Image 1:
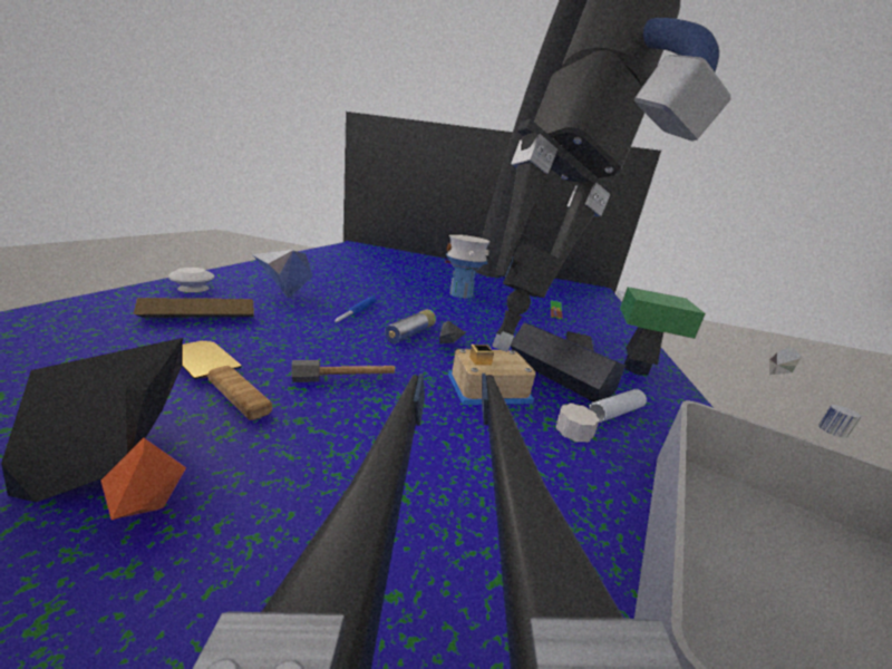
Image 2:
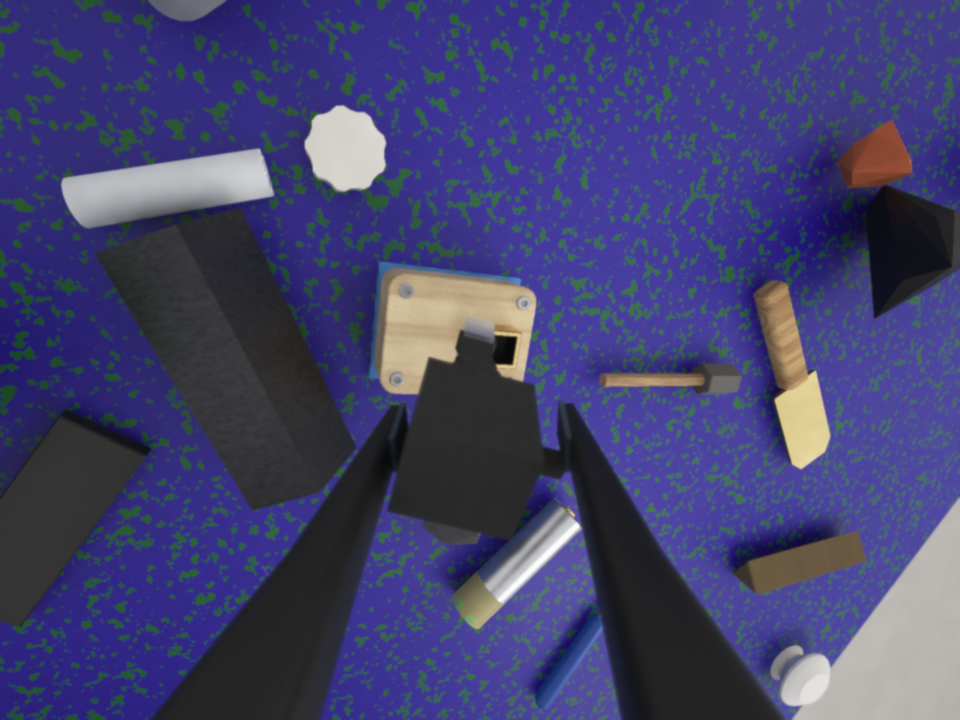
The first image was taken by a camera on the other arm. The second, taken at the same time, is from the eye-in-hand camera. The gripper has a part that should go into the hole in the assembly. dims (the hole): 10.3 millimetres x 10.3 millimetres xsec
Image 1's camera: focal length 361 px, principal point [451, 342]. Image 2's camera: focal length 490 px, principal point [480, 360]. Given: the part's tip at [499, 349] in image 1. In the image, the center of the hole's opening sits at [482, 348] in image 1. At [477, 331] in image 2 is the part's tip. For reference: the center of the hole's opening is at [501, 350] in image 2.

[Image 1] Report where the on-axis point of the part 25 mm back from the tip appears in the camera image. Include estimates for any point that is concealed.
[512, 316]

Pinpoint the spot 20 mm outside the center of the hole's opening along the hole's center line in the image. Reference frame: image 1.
[487, 322]

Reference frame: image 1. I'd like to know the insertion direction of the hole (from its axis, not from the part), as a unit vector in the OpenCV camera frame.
[-0.14, 0.91, 0.39]

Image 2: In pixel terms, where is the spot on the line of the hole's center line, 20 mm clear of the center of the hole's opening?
[524, 367]

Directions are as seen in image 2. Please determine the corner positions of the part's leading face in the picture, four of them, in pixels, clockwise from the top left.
[467, 315], [493, 322], [486, 346], [461, 339]

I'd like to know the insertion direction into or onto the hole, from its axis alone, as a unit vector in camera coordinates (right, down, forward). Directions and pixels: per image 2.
[-0.31, -0.28, 0.91]

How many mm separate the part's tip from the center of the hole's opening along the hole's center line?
2.4 mm

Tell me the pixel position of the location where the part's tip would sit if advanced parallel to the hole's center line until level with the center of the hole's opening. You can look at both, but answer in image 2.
[475, 329]

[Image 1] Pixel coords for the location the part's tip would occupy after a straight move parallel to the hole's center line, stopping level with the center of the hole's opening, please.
[498, 352]

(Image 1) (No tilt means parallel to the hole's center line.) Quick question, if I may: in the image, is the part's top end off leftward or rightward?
It is off 11° rightward.

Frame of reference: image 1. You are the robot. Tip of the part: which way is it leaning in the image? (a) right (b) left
b

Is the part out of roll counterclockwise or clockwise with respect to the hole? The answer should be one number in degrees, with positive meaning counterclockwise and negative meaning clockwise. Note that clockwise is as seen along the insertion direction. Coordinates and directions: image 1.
-6

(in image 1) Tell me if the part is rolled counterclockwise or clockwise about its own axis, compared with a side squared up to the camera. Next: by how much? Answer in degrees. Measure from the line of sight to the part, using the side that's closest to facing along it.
Unclear from this view: somewhere between 11 degrees clockwise and 30 degrees counterclockwise. A closer look or another angle would help.

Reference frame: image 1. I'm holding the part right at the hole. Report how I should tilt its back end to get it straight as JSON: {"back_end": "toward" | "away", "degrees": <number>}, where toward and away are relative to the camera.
{"back_end": "toward", "degrees": 19}

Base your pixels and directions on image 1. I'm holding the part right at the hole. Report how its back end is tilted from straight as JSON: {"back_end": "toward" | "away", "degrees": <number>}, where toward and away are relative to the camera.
{"back_end": "away", "degrees": 19}

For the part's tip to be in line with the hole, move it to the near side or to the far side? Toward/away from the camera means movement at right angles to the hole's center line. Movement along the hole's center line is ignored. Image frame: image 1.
far side

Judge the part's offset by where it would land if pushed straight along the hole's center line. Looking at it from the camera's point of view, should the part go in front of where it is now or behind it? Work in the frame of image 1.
behind

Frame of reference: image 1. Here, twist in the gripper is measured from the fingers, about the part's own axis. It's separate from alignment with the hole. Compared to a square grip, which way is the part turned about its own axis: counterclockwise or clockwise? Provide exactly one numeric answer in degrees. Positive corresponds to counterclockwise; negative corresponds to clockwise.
-18
